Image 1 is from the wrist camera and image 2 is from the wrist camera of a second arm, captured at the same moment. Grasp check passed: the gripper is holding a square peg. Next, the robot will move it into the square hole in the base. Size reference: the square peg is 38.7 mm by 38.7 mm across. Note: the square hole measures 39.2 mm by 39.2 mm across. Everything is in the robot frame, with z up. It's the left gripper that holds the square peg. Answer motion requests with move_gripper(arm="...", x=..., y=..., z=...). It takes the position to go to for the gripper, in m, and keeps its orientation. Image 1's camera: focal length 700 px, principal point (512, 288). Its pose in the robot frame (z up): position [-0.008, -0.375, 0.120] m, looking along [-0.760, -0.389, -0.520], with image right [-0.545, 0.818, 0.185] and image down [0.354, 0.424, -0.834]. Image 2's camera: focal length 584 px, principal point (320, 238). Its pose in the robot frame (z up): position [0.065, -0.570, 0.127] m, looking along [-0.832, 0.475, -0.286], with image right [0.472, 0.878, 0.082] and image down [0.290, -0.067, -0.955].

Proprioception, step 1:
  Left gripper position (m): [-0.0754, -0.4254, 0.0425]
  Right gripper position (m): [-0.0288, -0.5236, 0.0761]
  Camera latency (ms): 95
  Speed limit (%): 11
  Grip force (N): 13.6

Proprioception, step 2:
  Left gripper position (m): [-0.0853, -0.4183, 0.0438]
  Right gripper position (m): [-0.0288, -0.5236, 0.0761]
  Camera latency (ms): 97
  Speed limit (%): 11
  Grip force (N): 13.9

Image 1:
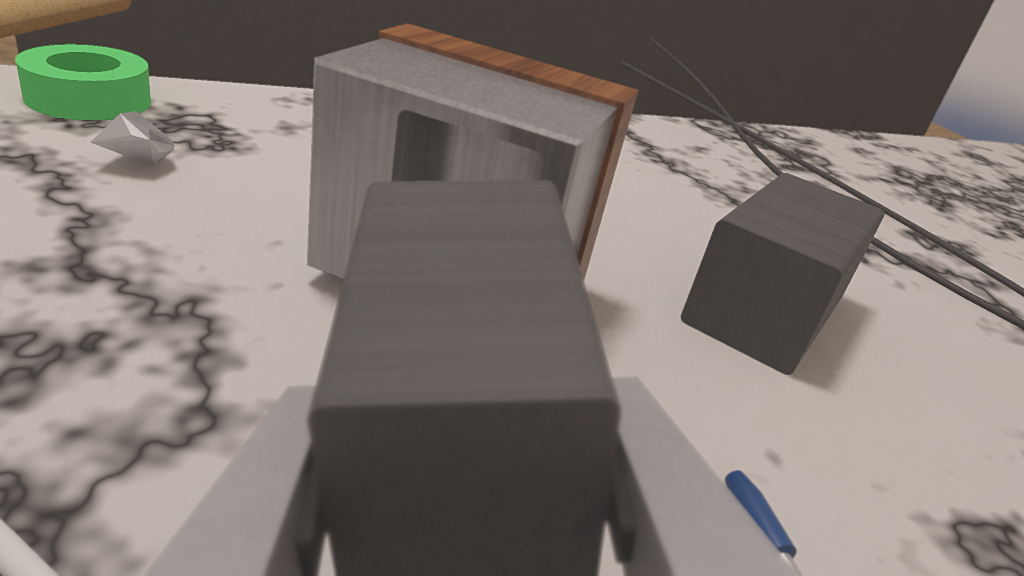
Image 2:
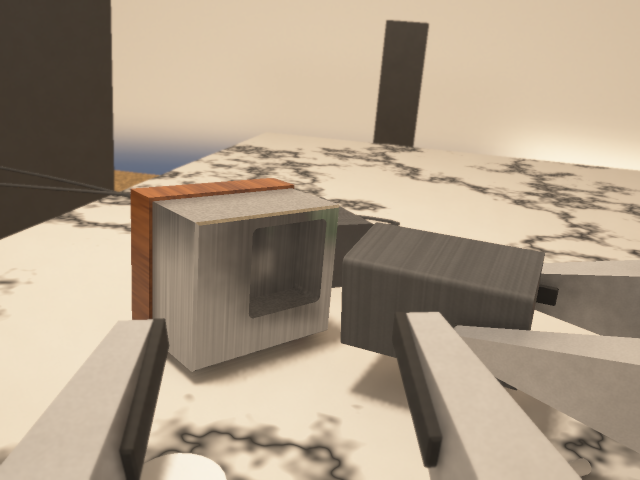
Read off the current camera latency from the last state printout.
97 ms
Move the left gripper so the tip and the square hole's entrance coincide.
move_gripper(arm="left", x=-0.1100, y=-0.4385, z=0.0428)
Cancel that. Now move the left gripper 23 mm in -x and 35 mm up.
move_gripper(arm="left", x=-0.1083, y=-0.4183, z=0.0788)
